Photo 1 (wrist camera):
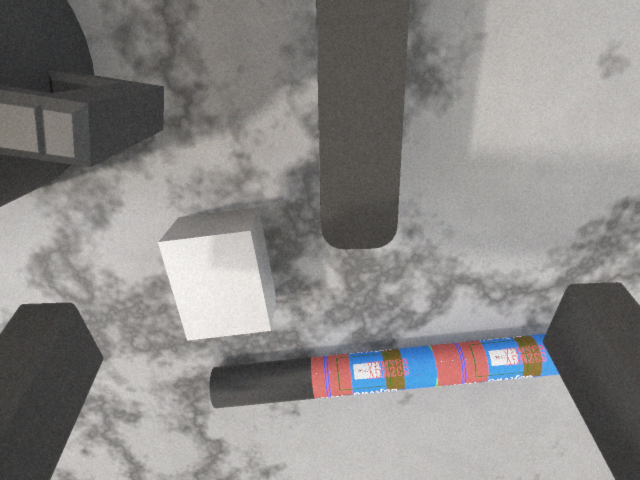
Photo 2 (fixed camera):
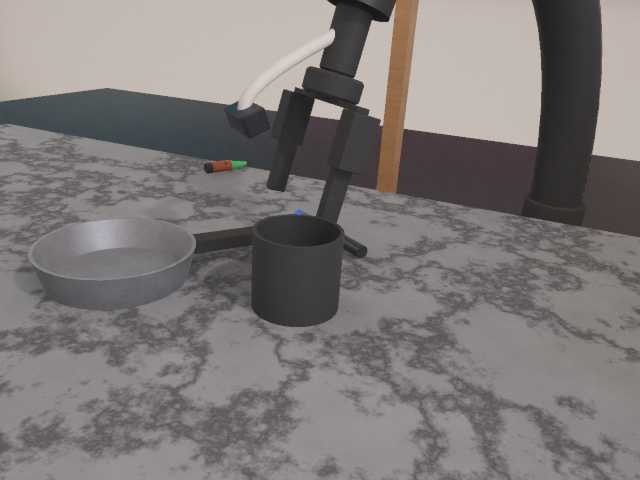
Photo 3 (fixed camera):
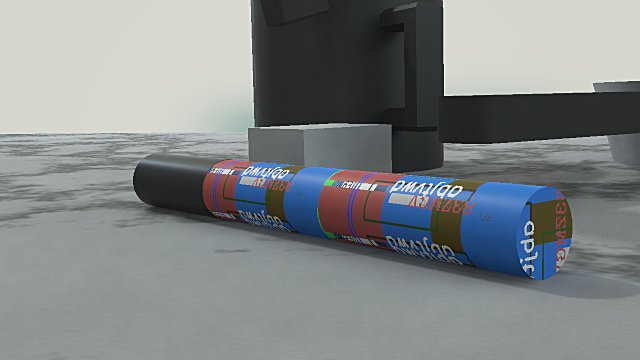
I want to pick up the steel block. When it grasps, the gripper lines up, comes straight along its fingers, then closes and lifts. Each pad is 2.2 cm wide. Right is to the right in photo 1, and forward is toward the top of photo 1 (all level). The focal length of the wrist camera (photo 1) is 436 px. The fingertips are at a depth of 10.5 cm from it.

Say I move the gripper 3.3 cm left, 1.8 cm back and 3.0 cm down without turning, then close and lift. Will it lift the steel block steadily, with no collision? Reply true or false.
false
